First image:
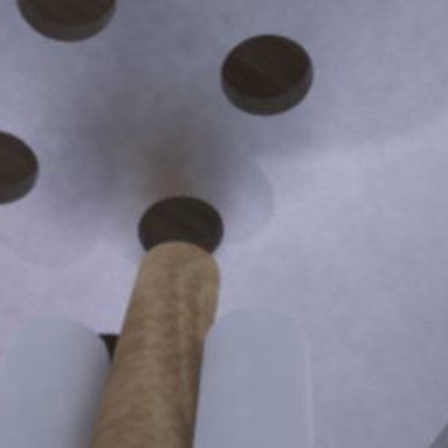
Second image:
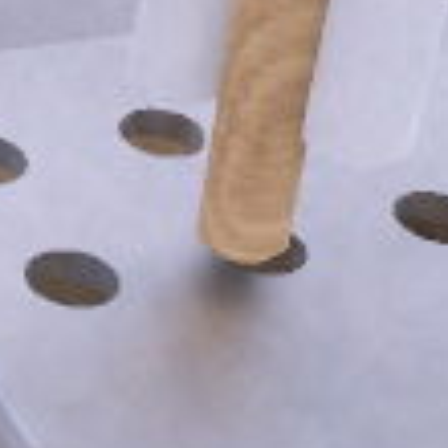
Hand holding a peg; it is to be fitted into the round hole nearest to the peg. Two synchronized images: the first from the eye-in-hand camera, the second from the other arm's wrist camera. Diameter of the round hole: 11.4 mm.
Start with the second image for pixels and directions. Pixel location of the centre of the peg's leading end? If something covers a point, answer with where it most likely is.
[240, 246]

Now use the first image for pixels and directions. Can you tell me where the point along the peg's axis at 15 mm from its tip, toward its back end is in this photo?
[163, 349]

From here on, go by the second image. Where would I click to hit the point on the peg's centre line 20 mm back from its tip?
[267, 91]

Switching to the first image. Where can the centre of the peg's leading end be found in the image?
[180, 270]

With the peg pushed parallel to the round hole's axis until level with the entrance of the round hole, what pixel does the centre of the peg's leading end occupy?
[180, 258]

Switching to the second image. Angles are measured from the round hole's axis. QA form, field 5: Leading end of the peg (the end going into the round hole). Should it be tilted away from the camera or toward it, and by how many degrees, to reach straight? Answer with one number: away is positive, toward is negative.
7°

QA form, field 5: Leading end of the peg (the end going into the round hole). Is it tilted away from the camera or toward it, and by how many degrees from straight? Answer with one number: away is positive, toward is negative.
-7°

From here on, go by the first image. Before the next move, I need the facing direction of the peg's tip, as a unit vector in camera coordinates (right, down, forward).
[0.06, -0.39, 0.92]

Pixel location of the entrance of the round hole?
[181, 230]

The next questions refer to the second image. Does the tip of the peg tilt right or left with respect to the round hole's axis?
Right

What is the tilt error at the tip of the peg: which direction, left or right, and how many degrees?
Right, 5°

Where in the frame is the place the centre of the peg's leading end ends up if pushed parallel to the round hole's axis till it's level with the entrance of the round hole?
[236, 261]

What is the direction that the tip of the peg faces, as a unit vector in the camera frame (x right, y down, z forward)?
[-0.03, 0.83, 0.56]

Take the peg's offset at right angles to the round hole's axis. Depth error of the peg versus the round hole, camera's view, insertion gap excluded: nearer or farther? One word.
nearer

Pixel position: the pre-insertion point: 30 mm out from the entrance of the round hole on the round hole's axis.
[321, 30]

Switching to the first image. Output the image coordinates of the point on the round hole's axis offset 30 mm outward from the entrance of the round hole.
[181, 418]

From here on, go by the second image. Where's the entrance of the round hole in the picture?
[260, 247]

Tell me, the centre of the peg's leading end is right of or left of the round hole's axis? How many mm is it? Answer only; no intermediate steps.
2 mm left

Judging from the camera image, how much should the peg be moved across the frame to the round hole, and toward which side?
2 mm toward the right

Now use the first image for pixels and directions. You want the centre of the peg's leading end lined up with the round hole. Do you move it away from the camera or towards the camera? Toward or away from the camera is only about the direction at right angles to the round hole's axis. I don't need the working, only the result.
Towards

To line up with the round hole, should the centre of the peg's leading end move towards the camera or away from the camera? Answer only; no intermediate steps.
Towards
